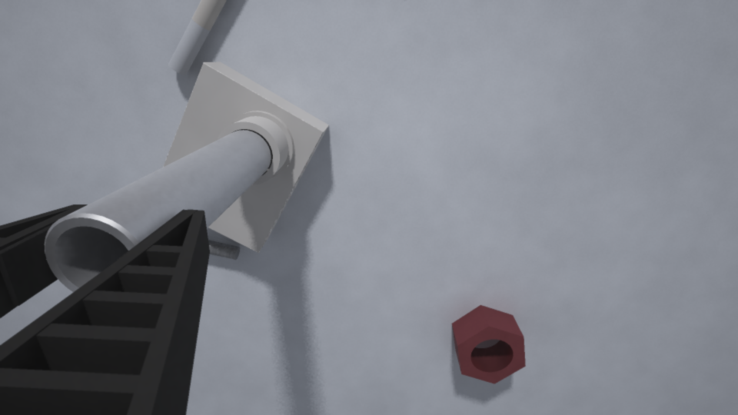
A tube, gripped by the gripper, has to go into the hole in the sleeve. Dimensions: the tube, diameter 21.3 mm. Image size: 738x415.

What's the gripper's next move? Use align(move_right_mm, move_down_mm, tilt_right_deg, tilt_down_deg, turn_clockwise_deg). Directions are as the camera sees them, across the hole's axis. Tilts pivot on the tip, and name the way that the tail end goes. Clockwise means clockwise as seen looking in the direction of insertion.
align(0.1, 0.2, 0, 0, 0)
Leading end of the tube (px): (246, 154)
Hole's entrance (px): (247, 154)
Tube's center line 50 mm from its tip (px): (191, 193)
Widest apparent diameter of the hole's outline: 53 px
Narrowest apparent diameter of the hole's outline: 46 px
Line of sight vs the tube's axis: 24 degrees
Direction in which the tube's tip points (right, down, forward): [0.03, -0.37, 0.93]
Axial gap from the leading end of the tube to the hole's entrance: 1.4 mm
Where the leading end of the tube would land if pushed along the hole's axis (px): (247, 154)
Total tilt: 0 degrees
